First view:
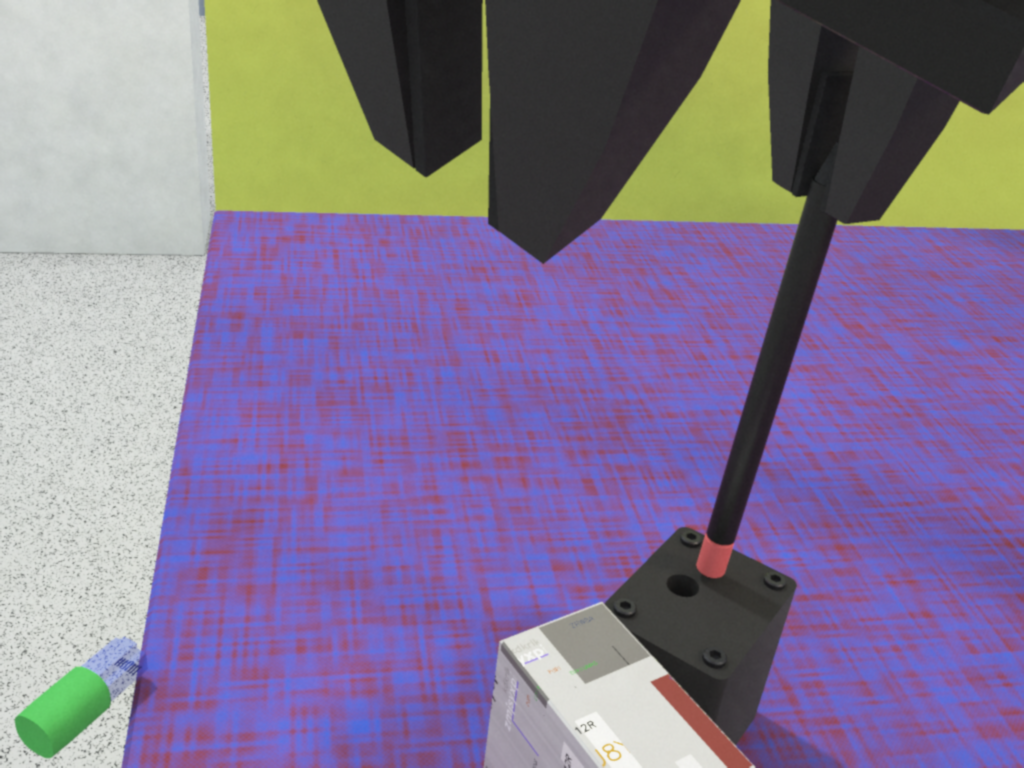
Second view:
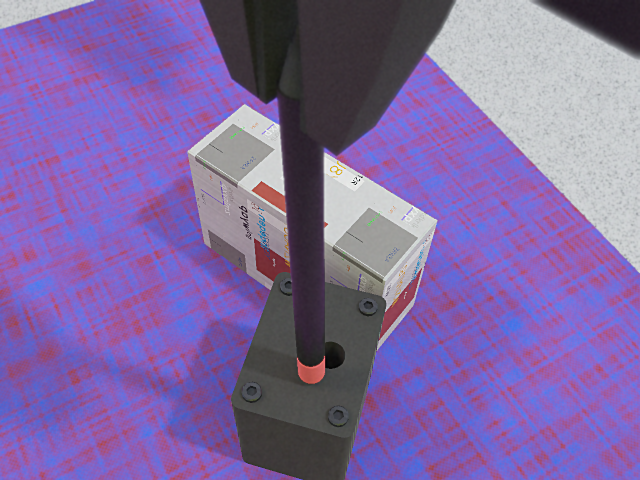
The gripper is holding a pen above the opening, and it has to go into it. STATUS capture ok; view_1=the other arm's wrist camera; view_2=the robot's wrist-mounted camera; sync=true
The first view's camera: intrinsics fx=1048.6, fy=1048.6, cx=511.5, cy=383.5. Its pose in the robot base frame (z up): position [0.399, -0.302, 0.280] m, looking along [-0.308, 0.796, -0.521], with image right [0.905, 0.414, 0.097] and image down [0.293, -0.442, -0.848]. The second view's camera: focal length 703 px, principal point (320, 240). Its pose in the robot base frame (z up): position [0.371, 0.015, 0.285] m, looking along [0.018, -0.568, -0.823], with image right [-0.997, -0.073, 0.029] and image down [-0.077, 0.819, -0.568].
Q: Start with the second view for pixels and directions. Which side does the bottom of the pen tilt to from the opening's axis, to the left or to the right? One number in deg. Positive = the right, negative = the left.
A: 2
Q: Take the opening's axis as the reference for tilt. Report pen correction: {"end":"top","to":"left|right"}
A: {"end":"top","to":"right"}
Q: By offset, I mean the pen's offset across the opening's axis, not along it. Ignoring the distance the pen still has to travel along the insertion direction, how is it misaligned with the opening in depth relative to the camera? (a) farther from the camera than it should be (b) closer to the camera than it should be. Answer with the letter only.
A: b
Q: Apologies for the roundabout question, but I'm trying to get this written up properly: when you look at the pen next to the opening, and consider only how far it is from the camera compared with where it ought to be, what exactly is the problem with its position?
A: It's too close to the camera
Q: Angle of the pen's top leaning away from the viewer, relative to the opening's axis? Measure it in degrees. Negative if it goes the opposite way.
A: 0
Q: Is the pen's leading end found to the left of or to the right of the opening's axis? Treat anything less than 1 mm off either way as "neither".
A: Left
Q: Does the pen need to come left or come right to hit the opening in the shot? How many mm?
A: Right, 5.3 mm
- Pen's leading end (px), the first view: (710, 570)
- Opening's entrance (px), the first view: (682, 585)
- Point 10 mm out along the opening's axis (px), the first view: (689, 557)
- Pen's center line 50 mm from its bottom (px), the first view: (756, 422)
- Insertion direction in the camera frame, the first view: [-0.10, 0.85, 0.52]
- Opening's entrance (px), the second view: (330, 355)
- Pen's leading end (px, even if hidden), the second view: (311, 372)
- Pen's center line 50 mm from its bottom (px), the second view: (308, 285)
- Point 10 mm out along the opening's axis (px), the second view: (331, 340)
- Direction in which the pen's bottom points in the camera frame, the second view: [0.01, 0.57, 0.82]
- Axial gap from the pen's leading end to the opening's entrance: 2.3 mm
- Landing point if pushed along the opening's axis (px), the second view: (311, 375)
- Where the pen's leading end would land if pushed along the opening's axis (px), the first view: (708, 576)
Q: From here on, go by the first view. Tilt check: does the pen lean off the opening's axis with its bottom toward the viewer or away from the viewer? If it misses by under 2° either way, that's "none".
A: none
